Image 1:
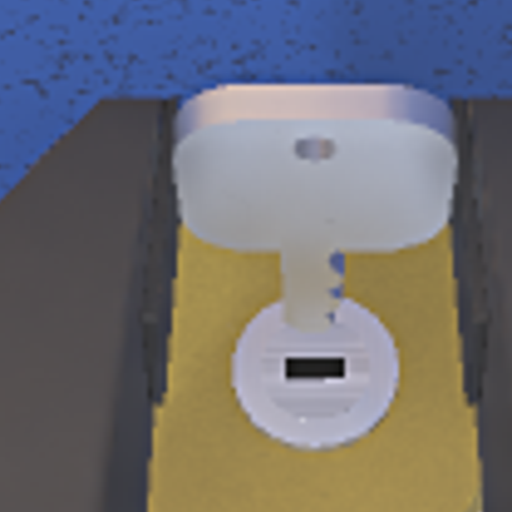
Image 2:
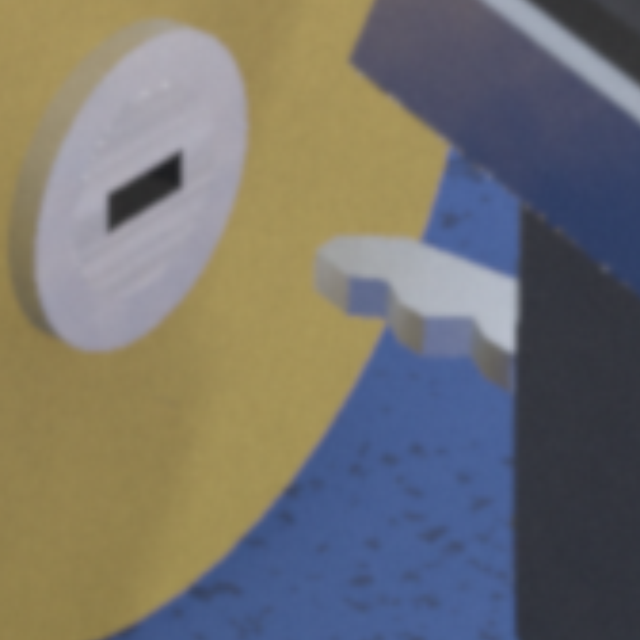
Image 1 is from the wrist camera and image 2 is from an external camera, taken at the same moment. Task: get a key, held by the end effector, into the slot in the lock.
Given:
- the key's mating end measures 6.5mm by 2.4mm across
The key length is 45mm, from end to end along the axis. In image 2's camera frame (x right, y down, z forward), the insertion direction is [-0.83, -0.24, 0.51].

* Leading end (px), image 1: [315, 323]
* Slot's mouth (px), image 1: [315, 368]
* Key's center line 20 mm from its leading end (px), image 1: [315, 239]
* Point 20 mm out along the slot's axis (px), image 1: [314, 294]
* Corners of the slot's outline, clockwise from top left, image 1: [285, 357], [345, 357], [345, 379], [285, 379]
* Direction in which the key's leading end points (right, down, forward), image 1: [0.00, 0.57, 0.82]
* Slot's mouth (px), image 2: [144, 190]
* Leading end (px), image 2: [325, 262]
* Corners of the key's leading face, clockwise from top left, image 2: [315, 250], [337, 236], [335, 275], [314, 289]
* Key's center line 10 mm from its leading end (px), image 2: [476, 324]
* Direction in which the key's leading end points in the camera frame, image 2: [-0.82, -0.24, 0.51]
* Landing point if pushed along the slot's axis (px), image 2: [144, 190]
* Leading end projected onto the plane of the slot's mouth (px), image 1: [315, 368]
